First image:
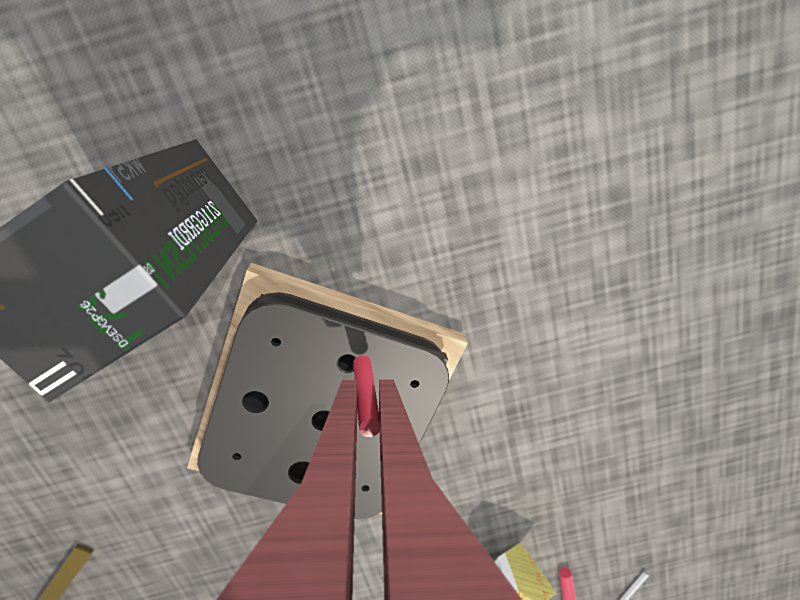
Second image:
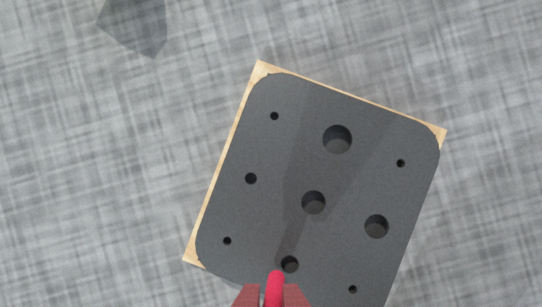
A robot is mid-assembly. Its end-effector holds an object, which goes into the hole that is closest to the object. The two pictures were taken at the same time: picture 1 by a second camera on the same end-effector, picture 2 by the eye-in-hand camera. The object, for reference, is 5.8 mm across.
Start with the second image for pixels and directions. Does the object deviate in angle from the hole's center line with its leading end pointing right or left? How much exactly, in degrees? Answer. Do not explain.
right, 3 degrees

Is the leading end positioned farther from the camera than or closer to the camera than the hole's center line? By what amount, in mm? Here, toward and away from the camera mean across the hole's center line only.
farther, 3 mm
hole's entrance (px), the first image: (347, 363)
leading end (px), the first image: (362, 363)
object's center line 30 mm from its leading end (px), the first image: (369, 420)
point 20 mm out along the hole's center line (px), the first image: (346, 398)
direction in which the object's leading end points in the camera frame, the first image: [-0.13, -0.39, 0.91]
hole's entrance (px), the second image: (289, 265)
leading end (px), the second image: (276, 278)
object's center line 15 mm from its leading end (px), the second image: (273, 298)
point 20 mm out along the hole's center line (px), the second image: (292, 289)
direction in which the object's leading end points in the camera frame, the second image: [0.07, 0.00, 1.00]
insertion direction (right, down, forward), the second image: [0.02, 0.00, 1.00]
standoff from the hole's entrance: 5 mm
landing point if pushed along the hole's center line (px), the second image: (276, 273)
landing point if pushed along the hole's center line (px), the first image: (362, 355)

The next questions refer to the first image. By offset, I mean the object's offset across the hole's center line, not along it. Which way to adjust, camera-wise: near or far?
Far.

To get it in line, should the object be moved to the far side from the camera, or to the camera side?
To the far side from the camera, 3 mm.
